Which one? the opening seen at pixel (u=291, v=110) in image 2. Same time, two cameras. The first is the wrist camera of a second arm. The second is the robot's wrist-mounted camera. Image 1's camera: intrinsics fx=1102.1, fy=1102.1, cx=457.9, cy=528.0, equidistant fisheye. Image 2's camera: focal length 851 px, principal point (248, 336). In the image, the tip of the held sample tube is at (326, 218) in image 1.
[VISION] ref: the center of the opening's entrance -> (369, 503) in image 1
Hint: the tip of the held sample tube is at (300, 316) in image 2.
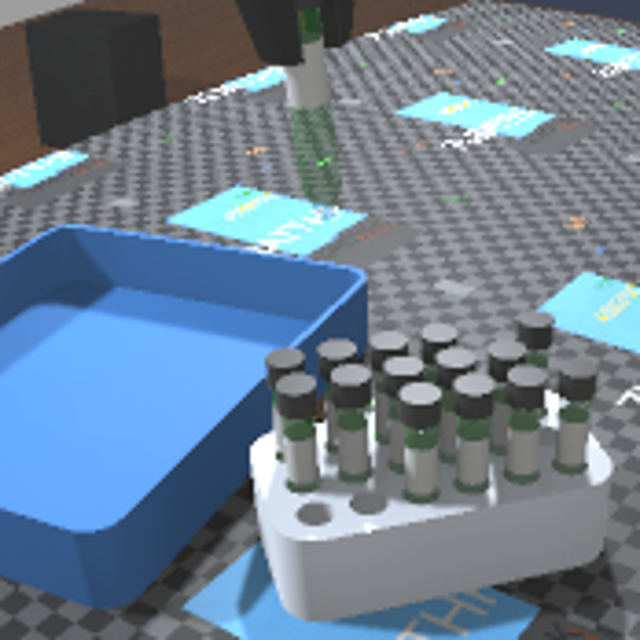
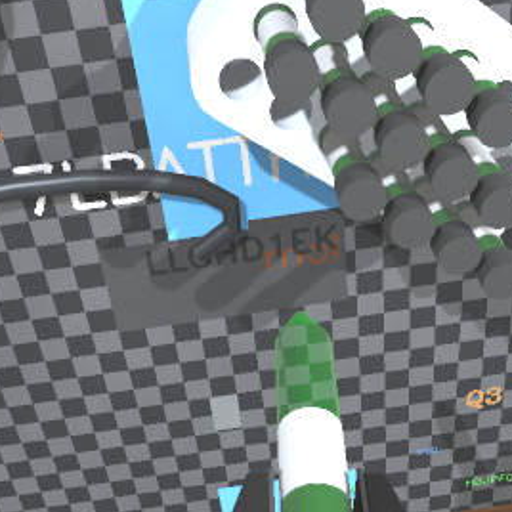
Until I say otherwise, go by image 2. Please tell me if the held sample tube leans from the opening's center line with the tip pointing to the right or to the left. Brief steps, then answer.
Tip at (300, 316)
30 mm back along its center line: (310, 438)
If it were straight, that would be at (330, 442)
The difference has a component of 17.9 px to the left
At about 7.12 px/mm, that's 17.9 / 7.12 = 2.5 mm
Its tail end leans asin(2.5 / 30) = 5° that way, so its tip points to the right
Answer: right
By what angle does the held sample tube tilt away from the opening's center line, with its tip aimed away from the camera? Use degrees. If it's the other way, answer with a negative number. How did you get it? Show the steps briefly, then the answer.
Tip at (300, 316)
30 mm back along its center line: (310, 438)
If it were straight, that would be at (330, 442)
The difference has a component of 8.5 px nearer to the camera
At about 5.02 px/mm, that's 8.5 / 5.02 = 1.7 mm
Its tail end leans asin(1.7 / 30) = 3° that way, so its tip points further from the camera
Answer: 3
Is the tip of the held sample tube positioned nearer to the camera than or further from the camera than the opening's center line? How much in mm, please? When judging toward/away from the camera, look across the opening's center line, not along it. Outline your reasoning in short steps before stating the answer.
Image 2: tip at (300, 316), opening at (291, 110)
Image 1: tip at (326, 218), opening at (369, 503)
Let g be the gap along the axis, d the offset away from image 2's camera, and s the offset to the right in image 2
s ≈ -9.4 mm
In image 2 it looks 32.4 mm out along the axis: 0.41 g + 0.91 d + 0.05 s = 32.4
In image 1 it looks 65.0 mm out along the axis: 0.79 g - 0.28 d + 0.54 s = 65.0
Solving: g = 87.5 mm, d = -3.3 mm
Answer: 3.3 mm nearer
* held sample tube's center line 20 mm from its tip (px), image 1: (315, 137)
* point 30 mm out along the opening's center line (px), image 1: (365, 411)
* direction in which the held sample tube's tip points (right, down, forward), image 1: [0.07, 0.74, 0.67]
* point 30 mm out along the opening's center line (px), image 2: (308, 164)
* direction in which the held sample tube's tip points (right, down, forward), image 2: [0.00, -0.59, 0.81]
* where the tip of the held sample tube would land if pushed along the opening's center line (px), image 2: (251, 109)
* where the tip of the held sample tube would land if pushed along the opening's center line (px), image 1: (343, 520)
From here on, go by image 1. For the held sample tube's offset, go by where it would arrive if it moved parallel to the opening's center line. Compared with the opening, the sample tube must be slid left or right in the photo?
Right
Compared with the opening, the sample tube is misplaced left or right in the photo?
Left
